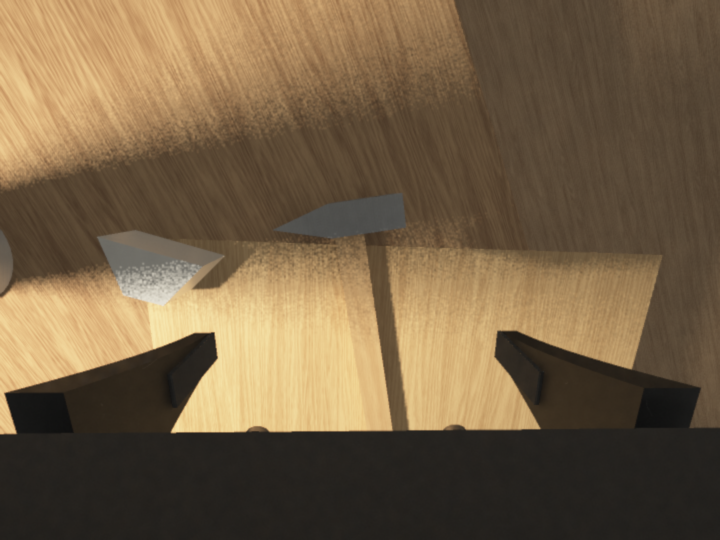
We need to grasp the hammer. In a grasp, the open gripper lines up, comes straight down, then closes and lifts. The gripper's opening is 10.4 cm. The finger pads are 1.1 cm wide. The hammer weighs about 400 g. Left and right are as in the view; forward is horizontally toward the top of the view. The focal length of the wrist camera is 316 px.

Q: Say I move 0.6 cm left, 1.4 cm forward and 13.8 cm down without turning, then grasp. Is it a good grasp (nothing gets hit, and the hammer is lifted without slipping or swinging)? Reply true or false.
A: true
